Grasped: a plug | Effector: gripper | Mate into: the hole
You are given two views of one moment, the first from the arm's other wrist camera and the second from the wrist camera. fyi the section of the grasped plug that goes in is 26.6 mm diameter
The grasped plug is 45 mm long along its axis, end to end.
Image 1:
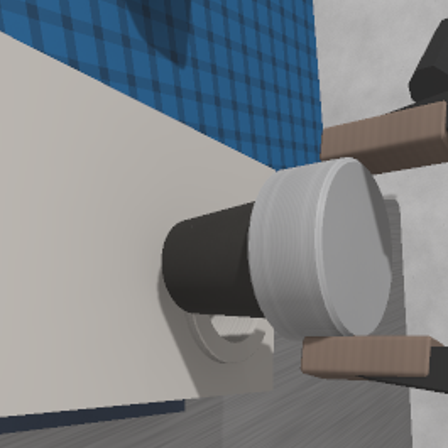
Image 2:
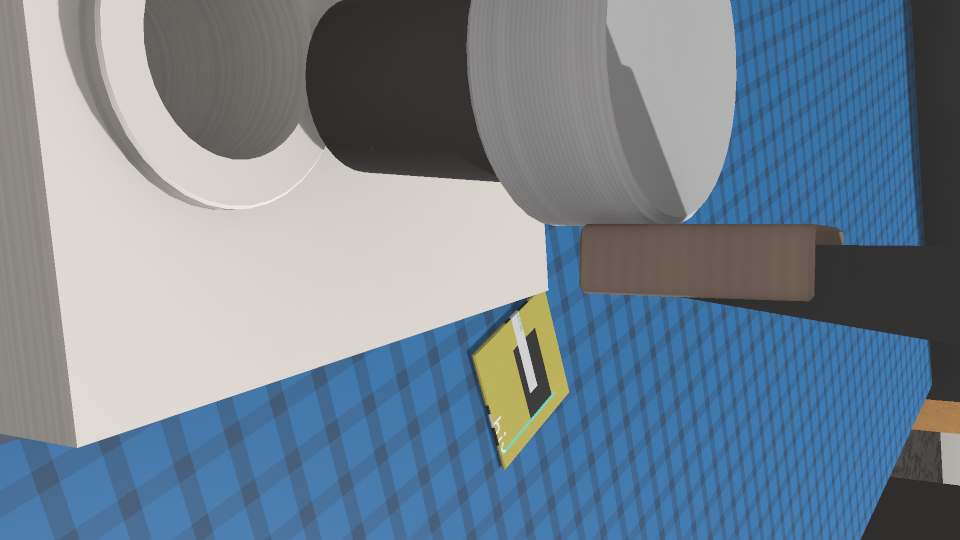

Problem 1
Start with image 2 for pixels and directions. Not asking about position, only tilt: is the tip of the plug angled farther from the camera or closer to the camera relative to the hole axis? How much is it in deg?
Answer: 0 deg

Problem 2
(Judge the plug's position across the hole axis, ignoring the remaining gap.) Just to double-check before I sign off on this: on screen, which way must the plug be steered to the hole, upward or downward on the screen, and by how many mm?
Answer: Upward, 7 mm

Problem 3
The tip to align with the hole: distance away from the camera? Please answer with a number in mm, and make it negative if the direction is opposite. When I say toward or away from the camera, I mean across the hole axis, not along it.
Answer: -20

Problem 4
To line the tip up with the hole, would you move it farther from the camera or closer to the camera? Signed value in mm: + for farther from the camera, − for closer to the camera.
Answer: -20
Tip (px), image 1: x=193, y=267
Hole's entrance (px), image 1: x=235, y=295
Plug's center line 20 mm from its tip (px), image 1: x=260, y=260
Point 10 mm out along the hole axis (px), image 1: x=265, y=293
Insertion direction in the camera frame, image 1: [-0.83, -0.02, 0.56]
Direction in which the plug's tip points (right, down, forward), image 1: [-0.83, -0.02, 0.56]
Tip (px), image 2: x=365, y=85
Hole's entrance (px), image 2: x=236, y=45
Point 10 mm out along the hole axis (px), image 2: x=298, y=37
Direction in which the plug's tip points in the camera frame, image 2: [-0.83, -0.03, 0.56]
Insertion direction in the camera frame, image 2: [-0.83, -0.02, 0.56]
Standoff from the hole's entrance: 2 mm
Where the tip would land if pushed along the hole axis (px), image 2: x=353, y=87
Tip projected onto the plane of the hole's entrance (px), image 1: x=187, y=267

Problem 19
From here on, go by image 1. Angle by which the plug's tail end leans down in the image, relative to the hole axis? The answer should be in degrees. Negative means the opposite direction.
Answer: 0
